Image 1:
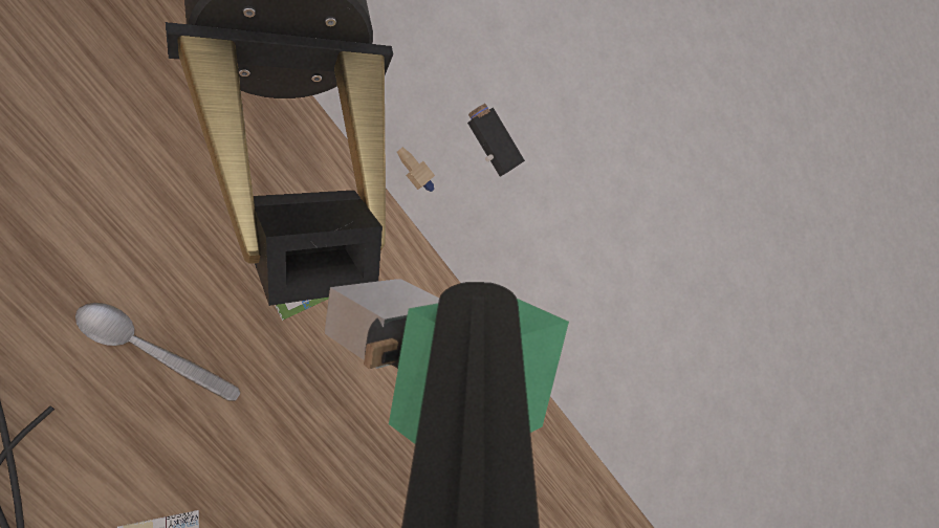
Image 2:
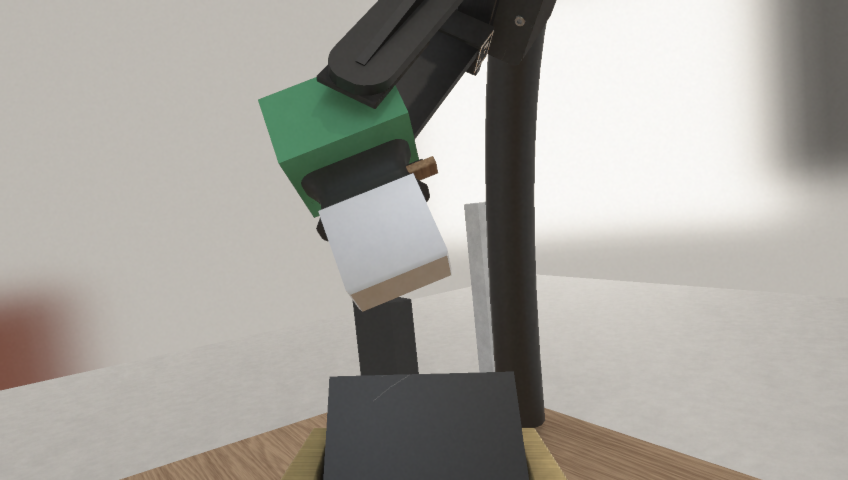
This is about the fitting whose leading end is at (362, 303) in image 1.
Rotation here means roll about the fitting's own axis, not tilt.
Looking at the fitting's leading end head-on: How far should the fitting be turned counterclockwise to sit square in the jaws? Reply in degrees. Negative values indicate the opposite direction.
-16.5
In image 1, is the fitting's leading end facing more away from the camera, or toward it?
Away
